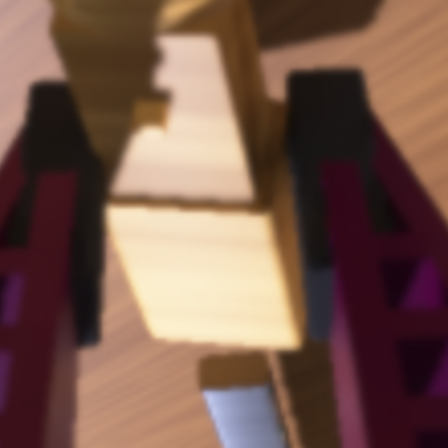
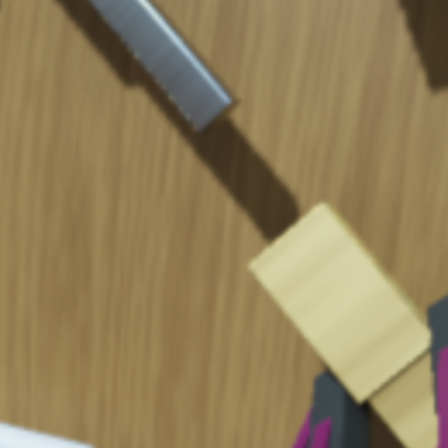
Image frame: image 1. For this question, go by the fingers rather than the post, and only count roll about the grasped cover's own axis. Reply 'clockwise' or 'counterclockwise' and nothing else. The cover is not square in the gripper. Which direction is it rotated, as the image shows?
clockwise
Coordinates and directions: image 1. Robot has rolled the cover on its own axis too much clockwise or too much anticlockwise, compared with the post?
clockwise
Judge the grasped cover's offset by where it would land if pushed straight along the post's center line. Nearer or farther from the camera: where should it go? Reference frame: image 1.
farther
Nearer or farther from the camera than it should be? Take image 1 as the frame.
nearer
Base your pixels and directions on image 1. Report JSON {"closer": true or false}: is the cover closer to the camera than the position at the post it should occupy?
{"closer": true}
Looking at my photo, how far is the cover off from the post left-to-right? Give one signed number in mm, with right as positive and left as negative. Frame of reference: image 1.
+2.2 mm
